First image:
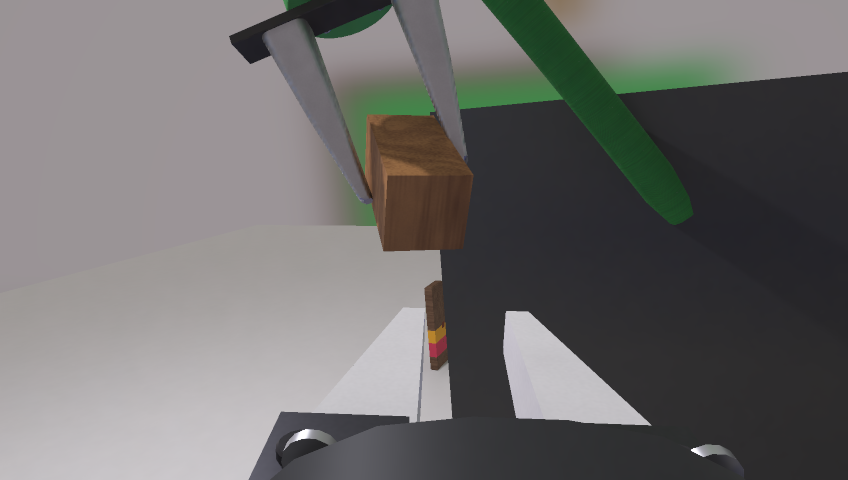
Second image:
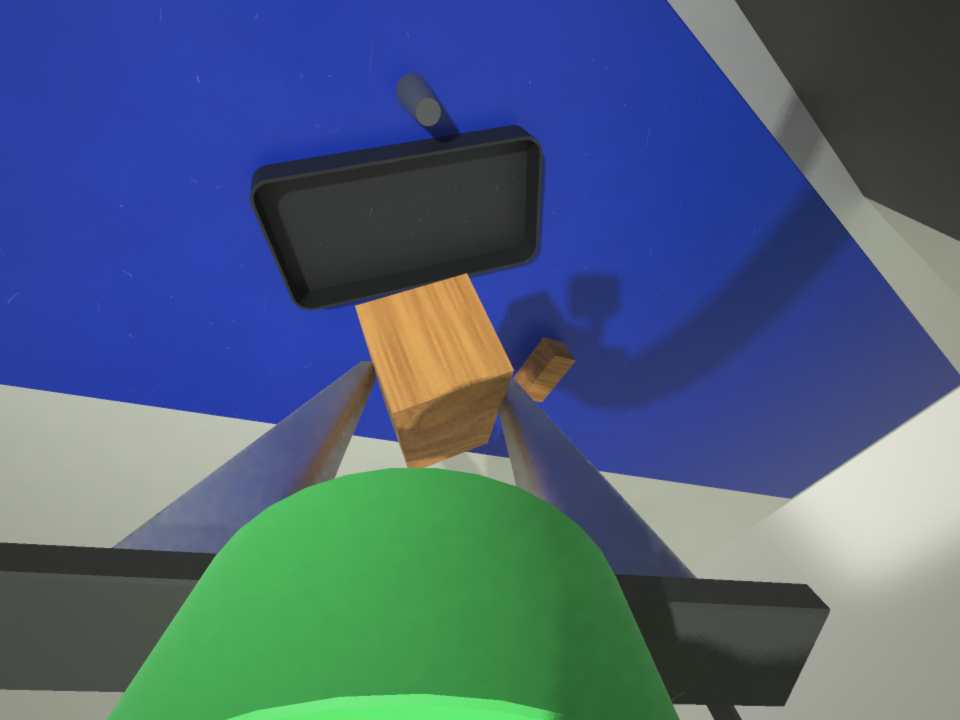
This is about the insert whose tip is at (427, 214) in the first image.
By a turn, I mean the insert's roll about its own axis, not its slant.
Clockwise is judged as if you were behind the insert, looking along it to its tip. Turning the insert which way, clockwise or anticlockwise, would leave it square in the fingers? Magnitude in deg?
25° clockwise
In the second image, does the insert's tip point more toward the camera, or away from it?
Away
